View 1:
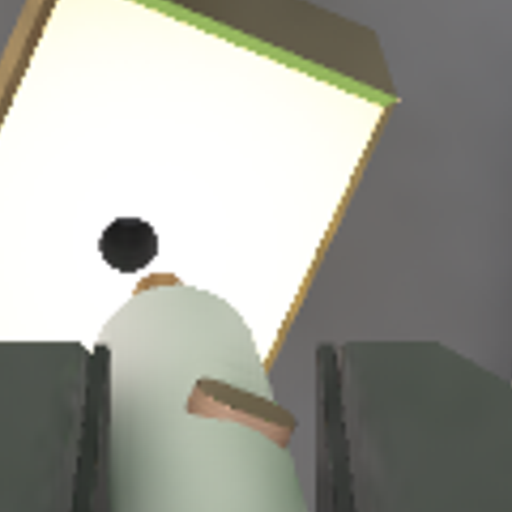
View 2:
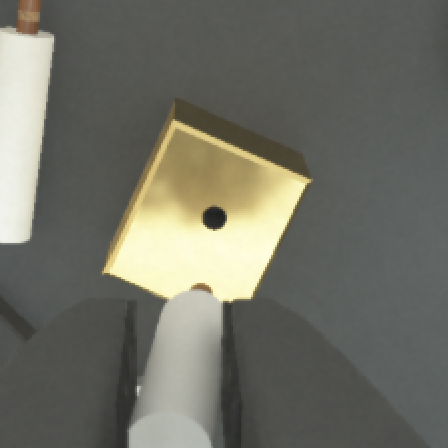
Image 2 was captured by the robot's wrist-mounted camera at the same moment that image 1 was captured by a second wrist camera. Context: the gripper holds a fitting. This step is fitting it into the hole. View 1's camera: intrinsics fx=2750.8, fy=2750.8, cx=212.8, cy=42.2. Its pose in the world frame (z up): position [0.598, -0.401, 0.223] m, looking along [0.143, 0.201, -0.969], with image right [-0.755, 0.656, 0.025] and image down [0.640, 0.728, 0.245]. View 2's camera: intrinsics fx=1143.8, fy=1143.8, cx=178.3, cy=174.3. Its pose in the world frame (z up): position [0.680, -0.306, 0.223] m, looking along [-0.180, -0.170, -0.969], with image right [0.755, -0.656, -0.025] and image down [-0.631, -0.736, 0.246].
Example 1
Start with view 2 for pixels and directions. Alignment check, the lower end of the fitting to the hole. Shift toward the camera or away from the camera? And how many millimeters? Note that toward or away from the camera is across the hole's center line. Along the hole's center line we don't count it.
toward, 4.9 mm

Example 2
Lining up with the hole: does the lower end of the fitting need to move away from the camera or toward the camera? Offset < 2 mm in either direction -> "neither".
toward

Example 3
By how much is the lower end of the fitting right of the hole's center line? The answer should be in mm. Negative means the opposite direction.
-2.3

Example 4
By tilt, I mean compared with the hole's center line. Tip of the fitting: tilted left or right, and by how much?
Right by 4°

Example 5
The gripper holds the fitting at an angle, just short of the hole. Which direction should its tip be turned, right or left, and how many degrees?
Left, 4 degrees
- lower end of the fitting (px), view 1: [160, 299]
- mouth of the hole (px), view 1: [128, 244]
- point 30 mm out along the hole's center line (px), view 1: [126, 388]
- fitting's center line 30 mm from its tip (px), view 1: [199, 477]
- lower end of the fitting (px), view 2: [200, 294]
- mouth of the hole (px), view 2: [214, 218]
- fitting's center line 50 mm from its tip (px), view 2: [169, 441]
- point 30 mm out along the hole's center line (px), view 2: [215, 272]
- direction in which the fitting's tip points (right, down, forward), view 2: [0.09, -0.25, 0.96]
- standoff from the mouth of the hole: 26.4 mm
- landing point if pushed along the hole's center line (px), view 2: [201, 244]
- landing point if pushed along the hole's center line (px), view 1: [158, 182]
